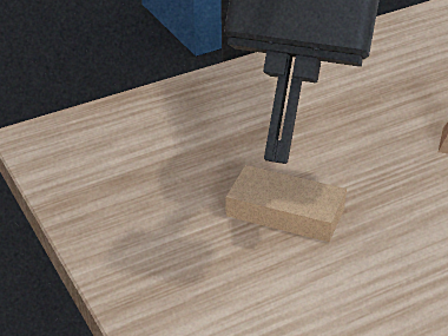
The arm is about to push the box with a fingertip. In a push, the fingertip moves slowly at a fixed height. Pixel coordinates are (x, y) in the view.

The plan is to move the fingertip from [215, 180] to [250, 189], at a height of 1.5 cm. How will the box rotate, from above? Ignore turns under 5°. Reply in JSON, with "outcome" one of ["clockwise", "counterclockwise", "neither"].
{"outcome": "neither"}
